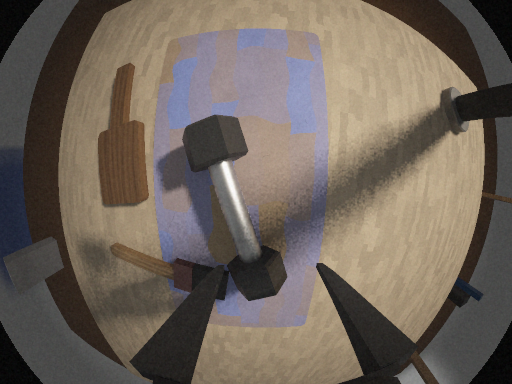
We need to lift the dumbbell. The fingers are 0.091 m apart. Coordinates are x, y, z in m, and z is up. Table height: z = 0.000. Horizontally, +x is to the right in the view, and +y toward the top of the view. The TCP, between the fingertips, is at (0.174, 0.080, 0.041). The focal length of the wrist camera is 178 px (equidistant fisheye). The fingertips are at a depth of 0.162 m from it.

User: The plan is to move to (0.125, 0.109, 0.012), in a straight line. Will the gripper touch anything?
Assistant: No.
